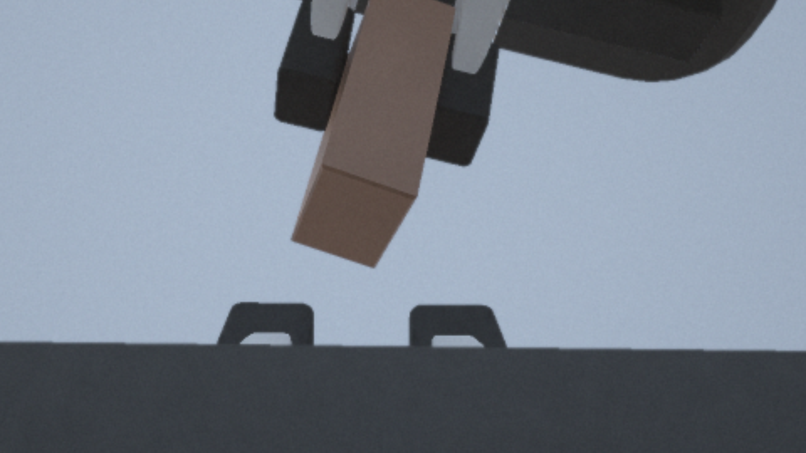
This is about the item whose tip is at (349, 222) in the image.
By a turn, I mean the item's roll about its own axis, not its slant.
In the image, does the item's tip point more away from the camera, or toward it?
toward
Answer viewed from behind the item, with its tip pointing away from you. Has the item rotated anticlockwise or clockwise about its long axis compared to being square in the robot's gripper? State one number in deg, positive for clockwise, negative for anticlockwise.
-7
